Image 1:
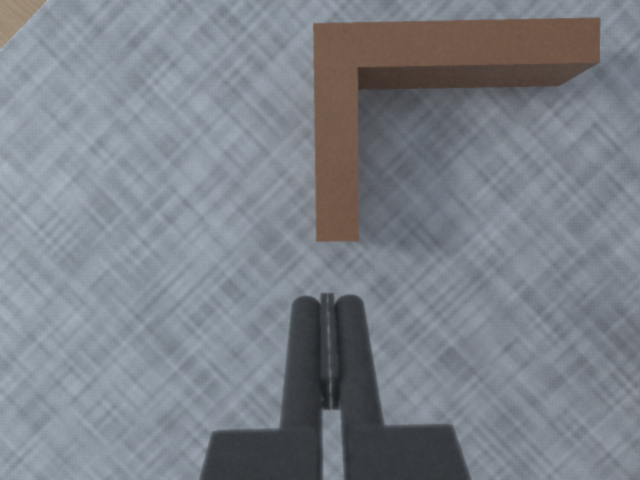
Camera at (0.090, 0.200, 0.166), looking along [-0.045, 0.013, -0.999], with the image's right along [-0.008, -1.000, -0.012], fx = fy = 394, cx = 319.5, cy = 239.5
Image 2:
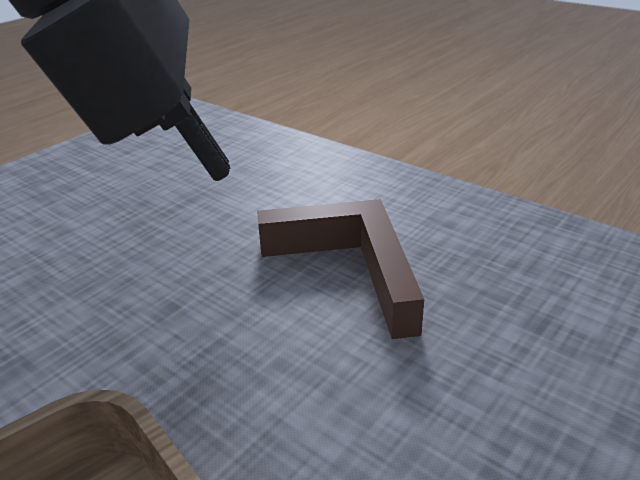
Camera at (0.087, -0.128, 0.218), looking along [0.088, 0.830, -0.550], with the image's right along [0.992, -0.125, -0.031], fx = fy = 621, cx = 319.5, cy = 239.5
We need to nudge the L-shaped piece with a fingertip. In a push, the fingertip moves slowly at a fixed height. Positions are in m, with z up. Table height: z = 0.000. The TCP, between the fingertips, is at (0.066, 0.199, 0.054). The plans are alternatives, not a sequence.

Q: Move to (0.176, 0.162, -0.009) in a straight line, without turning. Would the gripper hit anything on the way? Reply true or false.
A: true

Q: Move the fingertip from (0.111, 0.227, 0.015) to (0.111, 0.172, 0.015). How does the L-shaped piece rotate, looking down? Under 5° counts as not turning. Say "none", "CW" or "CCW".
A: CCW

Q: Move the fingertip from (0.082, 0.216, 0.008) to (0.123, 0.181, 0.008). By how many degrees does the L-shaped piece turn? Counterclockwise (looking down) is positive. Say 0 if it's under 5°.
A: 20

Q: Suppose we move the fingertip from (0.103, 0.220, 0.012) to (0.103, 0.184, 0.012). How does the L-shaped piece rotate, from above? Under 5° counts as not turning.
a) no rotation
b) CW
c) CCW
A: c

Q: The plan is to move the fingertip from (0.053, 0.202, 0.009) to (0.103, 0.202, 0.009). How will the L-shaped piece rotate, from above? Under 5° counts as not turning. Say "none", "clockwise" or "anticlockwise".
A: clockwise

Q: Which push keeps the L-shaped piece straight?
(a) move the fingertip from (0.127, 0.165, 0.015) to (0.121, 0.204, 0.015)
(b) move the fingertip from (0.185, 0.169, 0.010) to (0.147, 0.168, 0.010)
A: (b)
